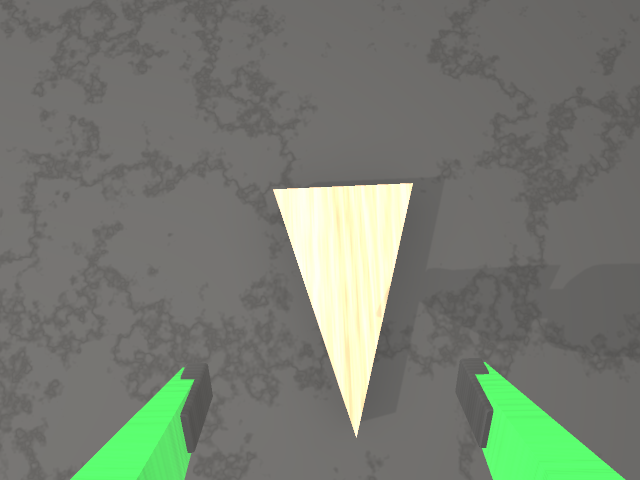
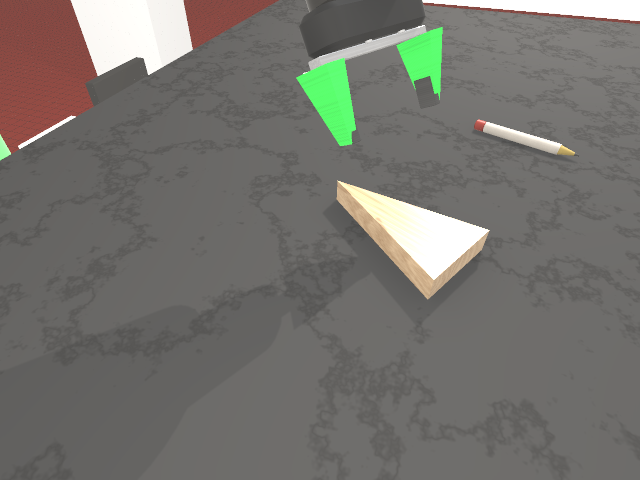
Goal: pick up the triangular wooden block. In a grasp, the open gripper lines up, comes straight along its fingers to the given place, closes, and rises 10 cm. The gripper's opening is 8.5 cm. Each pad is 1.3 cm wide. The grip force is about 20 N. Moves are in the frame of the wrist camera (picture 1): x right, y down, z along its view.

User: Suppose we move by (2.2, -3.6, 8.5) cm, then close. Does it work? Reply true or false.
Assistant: true

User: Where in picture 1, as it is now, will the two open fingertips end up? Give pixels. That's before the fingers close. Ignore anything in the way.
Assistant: (291, 262) and (443, 259)

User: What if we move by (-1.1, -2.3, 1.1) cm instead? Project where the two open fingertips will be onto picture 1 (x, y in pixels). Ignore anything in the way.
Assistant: (188, 307) and (416, 303)

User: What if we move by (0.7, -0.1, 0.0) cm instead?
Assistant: (232, 376) and (478, 371)

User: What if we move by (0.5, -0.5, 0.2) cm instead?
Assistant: (227, 363) and (470, 359)

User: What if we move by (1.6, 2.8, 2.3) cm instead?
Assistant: (266, 428) and (476, 425)
